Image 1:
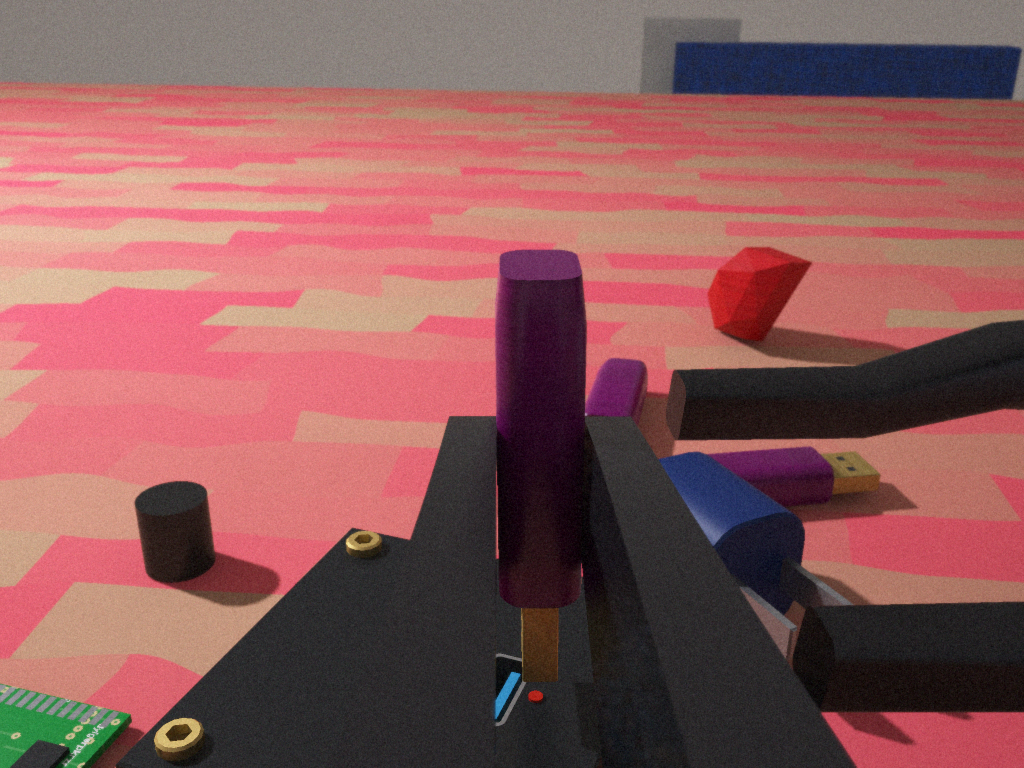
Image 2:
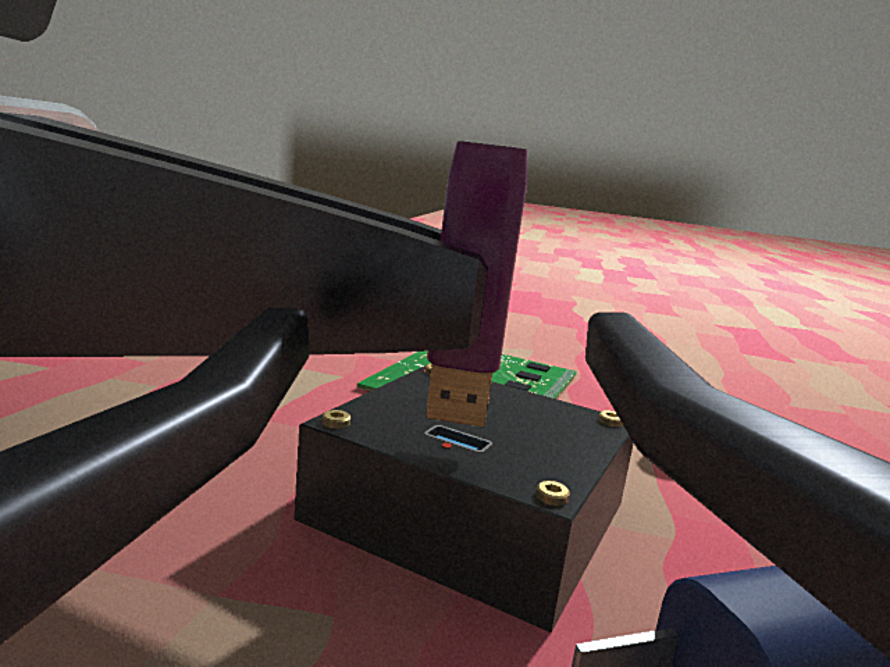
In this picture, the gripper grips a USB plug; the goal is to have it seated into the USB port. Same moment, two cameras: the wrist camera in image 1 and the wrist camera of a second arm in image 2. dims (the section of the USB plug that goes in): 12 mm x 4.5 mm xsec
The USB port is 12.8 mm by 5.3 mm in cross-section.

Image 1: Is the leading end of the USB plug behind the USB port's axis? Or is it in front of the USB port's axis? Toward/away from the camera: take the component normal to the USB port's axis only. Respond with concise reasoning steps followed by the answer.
Image 1: bottom at (538, 653), USB port at (498, 688)
Image 2: bottom at (455, 419), USB port at (458, 438)
Let g be the gap along the axis, d the offset away from image 1's camera, and s the offset to the right in image 1
s ≈ 5.4 mm
In image 1 it looks 4.5 mm out along the axis: 0.76 g + 0.65 d - 0.02 s = 4.5
In image 2 it looks -1.0 mm across the axis (right is positive): 1.0 d - 0.07 s = -1.0
Solving: g = 6.6 mm, d = -0.6 mm
Answer: in front
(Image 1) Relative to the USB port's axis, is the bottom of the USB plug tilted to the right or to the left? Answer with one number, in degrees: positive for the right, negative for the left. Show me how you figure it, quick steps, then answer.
Bottom at (538, 653)
50 mm back along its center line: (539, 294)
If it were straight, that would be at (547, 295)
The difference has a component of 7.4 px to the left
At about 8.8 px/mm, that's 7.4 / 8.8 = 0.8 mm
Its rear end leans asin(0.8 / 50) = 1° that way, so its bottom points to the right
Answer: 1
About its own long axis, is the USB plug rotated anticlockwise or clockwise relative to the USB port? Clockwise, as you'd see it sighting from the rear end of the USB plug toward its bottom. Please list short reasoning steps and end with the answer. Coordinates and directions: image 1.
Across its bottom, its midline runs from (521, 653) to (555, 653)
Matched to the USB port, that would run from (522, 649) to (554, 656)
So it's rolled about 21° anticlockwise
Answer: anticlockwise
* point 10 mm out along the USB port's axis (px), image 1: (498, 628)
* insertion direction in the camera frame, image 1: [-0.01, 0.92, 0.39]
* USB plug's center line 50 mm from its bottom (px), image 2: (489, 165)
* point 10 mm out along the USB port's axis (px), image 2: (464, 394)
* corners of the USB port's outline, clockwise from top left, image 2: (426, 433), (438, 425), (490, 442), (480, 451)
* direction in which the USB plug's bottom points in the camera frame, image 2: [-0.12, 0.96, 0.25]
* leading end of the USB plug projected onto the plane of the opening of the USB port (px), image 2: (452, 448)
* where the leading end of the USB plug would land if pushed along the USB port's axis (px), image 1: (537, 691)
